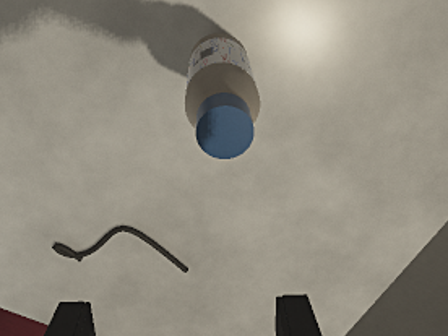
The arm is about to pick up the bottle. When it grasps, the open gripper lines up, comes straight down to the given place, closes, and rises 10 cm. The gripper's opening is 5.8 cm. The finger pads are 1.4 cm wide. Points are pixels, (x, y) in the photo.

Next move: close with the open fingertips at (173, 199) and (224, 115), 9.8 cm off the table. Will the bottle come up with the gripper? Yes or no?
No
